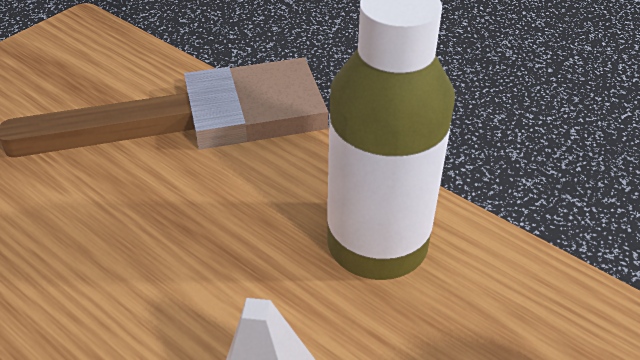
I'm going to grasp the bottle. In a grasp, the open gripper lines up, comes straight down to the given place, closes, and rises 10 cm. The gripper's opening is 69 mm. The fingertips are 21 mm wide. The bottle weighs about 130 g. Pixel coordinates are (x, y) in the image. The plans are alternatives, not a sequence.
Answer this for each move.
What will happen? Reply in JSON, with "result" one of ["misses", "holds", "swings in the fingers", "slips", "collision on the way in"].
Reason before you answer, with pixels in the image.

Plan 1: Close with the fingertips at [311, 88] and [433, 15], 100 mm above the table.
Way in: clear.
The fingers overlap it by 23 mm from their tips.
Width at the pads: 30 mm
Once gripped, the pads press on it about 30° from head-on.
Weight: about 130 g
Center of mass: [386, 155], 7 mm horizontally from the middle of where it's gripped
The pads can hold that.
Answer: {"result": "holds"}

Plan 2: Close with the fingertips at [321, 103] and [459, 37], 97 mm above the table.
Way in: clear.
The fingers overlap it by 26 mm from their tips.
Width at the pads: 33 mm
Once gripped, the pads press on it about 30° from head-on.
Weight: about 130 g
Center of mass: [386, 155], 0 mm horizontally from the middle of where it's gripped
The pads can hold that.
Answer: {"result": "holds"}
